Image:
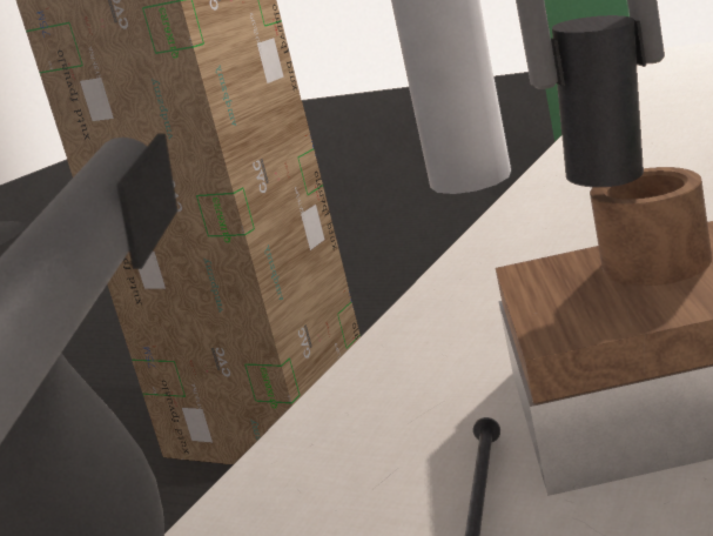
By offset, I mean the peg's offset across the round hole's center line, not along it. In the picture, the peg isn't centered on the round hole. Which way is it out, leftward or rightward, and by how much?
Leftward, 14 mm
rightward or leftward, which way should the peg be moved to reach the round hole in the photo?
rightward
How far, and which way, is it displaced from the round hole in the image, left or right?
14 mm left
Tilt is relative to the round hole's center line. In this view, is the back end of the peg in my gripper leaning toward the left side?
No
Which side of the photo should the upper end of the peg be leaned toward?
The left.
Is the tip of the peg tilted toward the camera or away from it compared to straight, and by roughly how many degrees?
Away from the camera, 3.1°
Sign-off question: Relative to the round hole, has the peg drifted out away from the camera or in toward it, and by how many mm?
In toward the camera, 7 mm
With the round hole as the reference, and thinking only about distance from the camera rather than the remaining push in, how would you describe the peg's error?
Closer to the camera than the target
